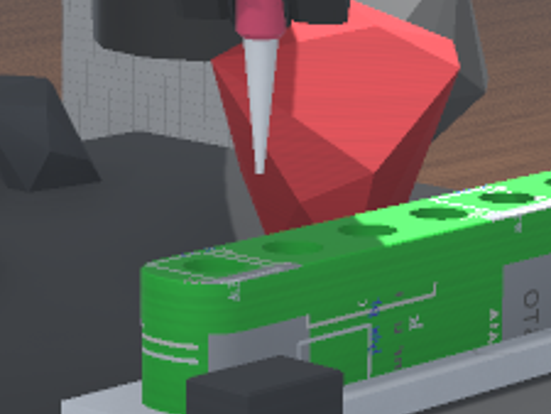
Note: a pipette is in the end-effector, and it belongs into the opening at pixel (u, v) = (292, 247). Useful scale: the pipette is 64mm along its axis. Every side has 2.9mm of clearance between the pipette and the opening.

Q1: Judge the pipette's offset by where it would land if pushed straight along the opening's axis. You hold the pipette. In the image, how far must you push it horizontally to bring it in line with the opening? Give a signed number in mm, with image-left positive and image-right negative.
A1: -6 mm

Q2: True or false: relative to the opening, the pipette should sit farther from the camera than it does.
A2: True
